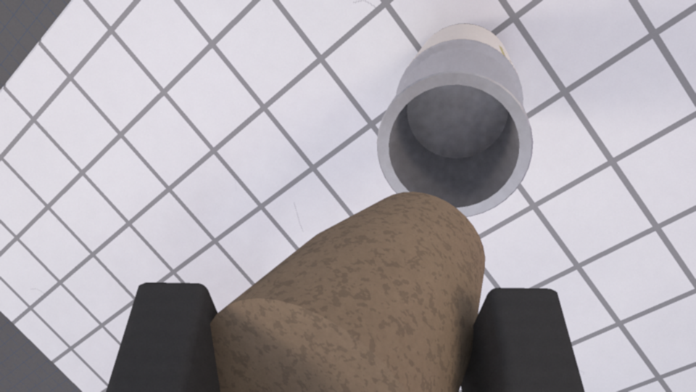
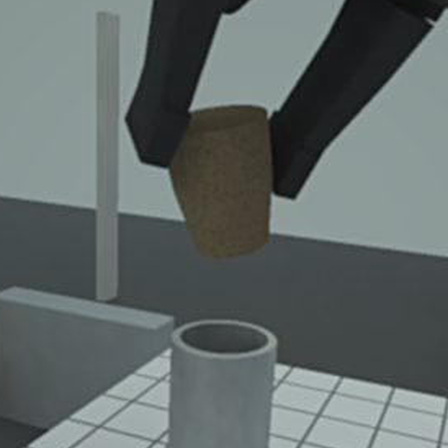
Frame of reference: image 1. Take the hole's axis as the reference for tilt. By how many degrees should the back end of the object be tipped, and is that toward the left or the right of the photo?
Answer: 15°, toward the right.
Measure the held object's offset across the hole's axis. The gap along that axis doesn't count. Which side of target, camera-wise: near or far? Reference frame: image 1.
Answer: Far.
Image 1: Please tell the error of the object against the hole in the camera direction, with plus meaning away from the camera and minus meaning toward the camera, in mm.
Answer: +9.7 mm
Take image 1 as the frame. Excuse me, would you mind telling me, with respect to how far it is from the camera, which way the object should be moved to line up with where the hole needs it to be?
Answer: Nearer the camera
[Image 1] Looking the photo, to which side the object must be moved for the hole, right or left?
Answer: Right
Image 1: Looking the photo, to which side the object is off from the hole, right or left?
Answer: Left
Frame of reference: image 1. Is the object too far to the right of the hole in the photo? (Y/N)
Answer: N
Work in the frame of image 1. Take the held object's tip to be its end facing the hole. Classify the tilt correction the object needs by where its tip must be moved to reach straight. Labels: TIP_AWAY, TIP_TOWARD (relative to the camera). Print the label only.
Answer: TIP_AWAY
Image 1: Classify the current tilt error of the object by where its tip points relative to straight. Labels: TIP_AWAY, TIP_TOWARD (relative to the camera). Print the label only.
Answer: TIP_TOWARD
